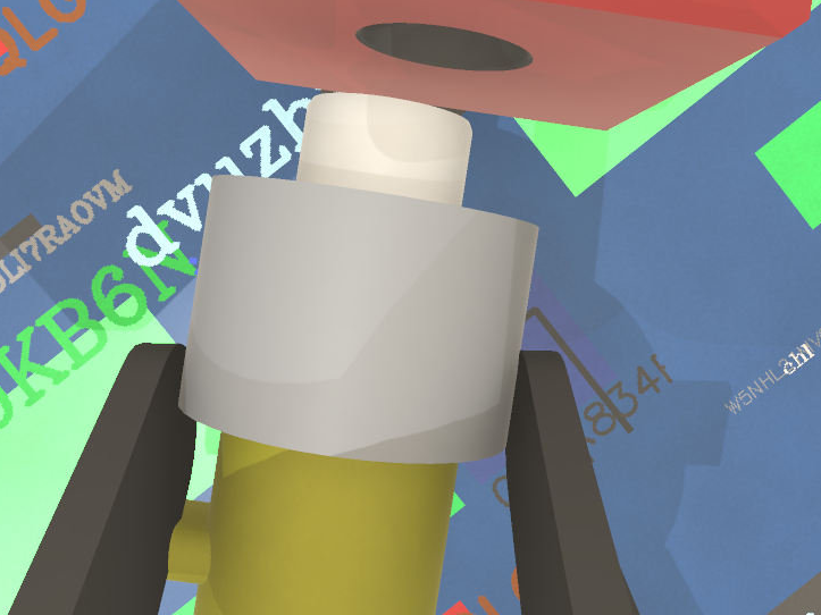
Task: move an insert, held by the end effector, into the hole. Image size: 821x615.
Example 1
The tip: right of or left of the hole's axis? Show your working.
Tip at (391, 112), hole at (444, 49)
Gap along the axis ≈ 9.0 mm
Pushed straight in, it lands at (400, 46)
Its miss has a component of 43.4 px left
Scale that way ≈ 7.46 px/mm
Offset = 43.4 / 7.46 = 5.8 mm
So: left
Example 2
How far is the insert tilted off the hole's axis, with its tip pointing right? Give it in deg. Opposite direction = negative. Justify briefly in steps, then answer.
Tip at (391, 112)
50 mm back along its center line: (336, 476)
If it were straight, that would be at (342, 474)
The difference has a component of 4.5 px left
At about 7.34 px/mm, that's 4.5 / 7.34 = 0.6 mm
Its back end leans asin(0.6 / 50) = 1° that way, so its tip points right
So: 1
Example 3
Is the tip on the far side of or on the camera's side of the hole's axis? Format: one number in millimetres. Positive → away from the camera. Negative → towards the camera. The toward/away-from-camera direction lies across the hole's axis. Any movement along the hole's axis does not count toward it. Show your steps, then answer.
Tip at (391, 112), hole at (444, 49)
Gap along the axis ≈ 9.0 mm
Pushed straight in, it lands at (400, 46)
Its miss has a component of 4.3 px away from the camera
Scale that way ≈ 1.68 px/mm
Offset = 4.3 / 1.68 = 2.6 mm
So: 2.6
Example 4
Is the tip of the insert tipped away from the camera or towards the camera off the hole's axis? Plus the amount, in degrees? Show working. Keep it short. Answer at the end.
Tip at (391, 112)
50 mm back along its center line: (336, 476)
If it were straight, that would be at (342, 474)
The difference has a component of 3.3 px towards the camera
At about 2.2 px/mm, that's 3.3 / 2.2 = 1.5 mm
Its back end leans asin(1.5 / 50) = 2° that way, so its tip points away from the camera
So: 2 degrees away
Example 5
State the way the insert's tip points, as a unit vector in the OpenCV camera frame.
[0.15, -0.99, 0.00]
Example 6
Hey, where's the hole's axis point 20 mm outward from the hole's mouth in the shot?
(423, 198)
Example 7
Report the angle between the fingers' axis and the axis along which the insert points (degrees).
54
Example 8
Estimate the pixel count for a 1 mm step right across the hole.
7.5
